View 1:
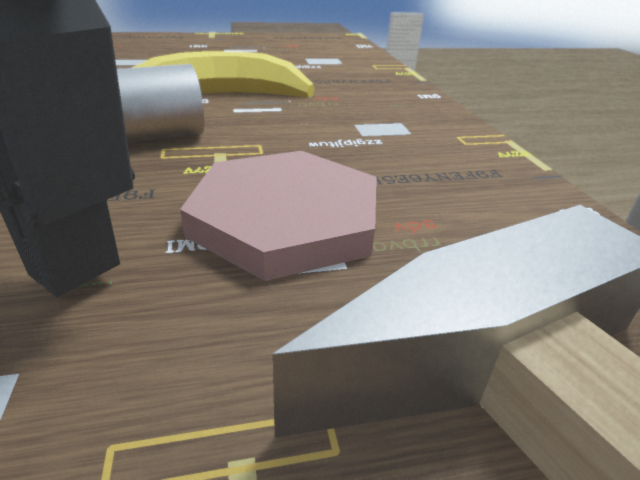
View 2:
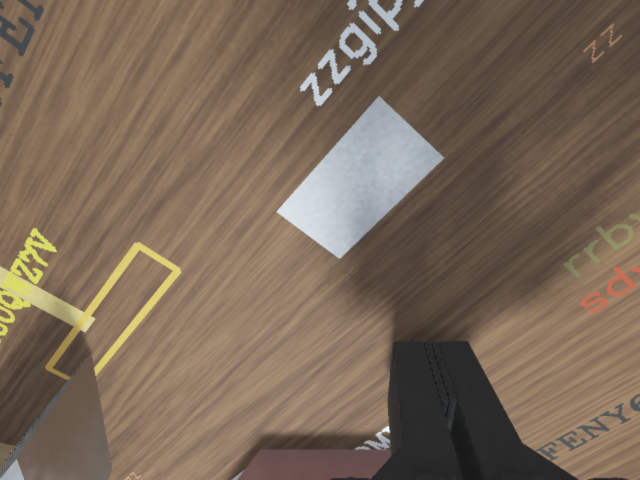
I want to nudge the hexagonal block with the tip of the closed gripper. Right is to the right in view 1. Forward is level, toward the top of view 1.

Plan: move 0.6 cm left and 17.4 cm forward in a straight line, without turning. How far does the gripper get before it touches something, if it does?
About 10.1 cm
